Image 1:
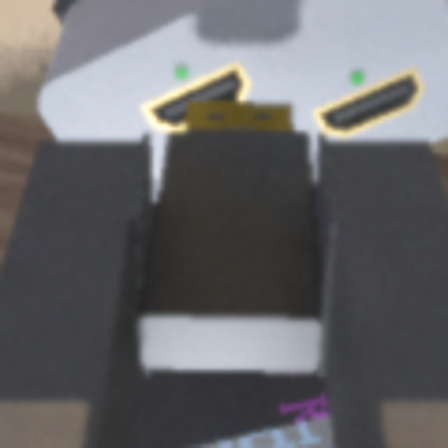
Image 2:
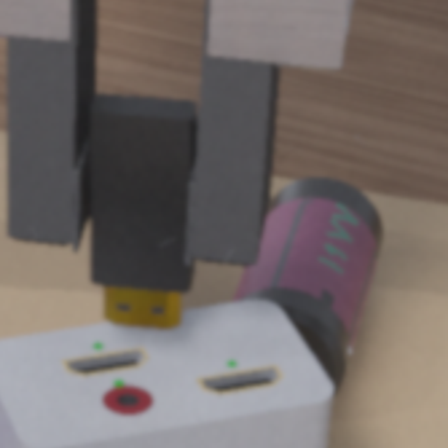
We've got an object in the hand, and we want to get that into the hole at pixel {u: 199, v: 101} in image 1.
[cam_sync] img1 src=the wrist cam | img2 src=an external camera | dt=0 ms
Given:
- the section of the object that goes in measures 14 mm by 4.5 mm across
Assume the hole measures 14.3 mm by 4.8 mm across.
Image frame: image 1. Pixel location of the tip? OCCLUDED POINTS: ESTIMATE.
[240, 115]
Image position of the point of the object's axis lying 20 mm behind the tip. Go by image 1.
[236, 202]
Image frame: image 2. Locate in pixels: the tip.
[142, 321]
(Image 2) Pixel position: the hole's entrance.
[107, 362]
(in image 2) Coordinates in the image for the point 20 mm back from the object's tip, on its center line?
[143, 226]
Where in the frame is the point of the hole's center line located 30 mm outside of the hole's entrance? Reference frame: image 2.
[111, 220]
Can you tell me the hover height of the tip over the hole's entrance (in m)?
0.0080 m
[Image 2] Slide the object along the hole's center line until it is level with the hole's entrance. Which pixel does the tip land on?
[141, 358]
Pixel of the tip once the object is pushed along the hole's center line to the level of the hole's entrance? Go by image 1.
[240, 86]
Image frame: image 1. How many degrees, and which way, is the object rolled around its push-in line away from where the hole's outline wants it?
27° clockwise.
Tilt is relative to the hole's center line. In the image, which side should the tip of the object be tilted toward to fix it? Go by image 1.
Left
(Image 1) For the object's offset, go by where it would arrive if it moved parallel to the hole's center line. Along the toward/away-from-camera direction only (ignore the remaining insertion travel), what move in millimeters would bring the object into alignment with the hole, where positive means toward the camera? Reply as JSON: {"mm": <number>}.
{"mm": -2.7}
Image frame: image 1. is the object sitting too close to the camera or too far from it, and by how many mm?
too close to the camera, 2.7 mm
